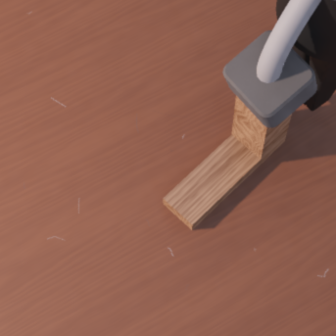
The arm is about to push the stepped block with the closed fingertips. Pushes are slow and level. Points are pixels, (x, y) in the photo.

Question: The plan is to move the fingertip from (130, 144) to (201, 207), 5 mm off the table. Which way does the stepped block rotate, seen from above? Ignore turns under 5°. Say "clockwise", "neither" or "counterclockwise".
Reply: counterclockwise
